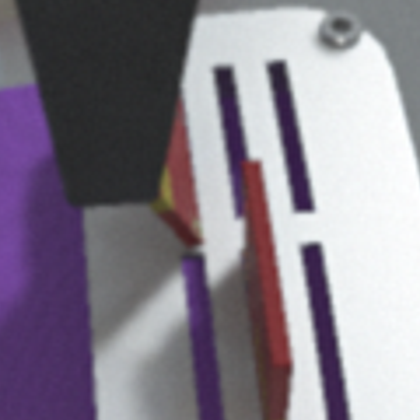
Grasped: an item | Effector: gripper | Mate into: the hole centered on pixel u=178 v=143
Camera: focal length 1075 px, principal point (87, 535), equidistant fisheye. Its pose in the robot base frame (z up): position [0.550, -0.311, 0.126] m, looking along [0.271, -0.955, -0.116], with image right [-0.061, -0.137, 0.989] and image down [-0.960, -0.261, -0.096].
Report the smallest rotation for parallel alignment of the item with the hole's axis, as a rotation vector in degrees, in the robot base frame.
[14, 0, -11]
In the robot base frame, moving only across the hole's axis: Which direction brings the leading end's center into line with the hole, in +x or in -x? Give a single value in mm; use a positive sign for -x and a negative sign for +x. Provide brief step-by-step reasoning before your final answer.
Move right ≈ -0.3 mm, along [-0.02, 0.00, 1.00]
Move away from the camera ≈ 4.2 mm, along [1.00, 0.00, 0.02]
x: -0.3 × -0.02 + 4.2 × 1.0 = 4.2 mm
Answer: -4.2
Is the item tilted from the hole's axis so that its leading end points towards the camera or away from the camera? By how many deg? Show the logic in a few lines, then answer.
Leading end at (183, 157)
10 mm back along its center line: (159, 126)
If it were straight, that would be at (177, 109)
The difference has a component of 12.9 px towards the camera
At about 6.75 px/mm, that's 12.9 / 6.75 = 1.9 mm
Its back end leans asin(1.9 / 10) = 11° that way, so its leading end points away from the camera
Answer: Away, 11°
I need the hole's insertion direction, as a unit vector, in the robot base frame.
[0.00, -1.00, 0.00]
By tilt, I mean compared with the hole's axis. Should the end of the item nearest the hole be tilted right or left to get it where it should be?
left
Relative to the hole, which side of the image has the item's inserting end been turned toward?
Right
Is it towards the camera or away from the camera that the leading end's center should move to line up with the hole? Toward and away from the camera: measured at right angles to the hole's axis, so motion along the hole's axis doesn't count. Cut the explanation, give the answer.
Away
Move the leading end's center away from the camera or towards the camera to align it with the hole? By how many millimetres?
Away, 4.2 mm
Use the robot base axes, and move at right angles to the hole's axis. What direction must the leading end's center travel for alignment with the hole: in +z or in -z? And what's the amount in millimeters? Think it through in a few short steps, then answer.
Move right ≈ -0.3 mm, along [-0.02, 0.00, 1.00]
Move away from the camera ≈ 4.2 mm, along [1.00, 0.00, 0.02]
z: -0.3 × 1.0 + 4.2 × 0.02 = -0.2 mm
Answer: -z, 0.2 mm
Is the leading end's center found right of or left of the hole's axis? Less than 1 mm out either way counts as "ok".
ok
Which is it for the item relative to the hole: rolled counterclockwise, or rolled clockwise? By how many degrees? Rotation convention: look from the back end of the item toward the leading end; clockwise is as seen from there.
0°
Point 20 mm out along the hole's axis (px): (166, 41)
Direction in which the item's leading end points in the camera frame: [0.36, 0.05, 0.93]
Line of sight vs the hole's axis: 36°
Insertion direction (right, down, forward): [0.14, 0.26, 0.96]
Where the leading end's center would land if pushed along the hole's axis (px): (184, 169)
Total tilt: 18°
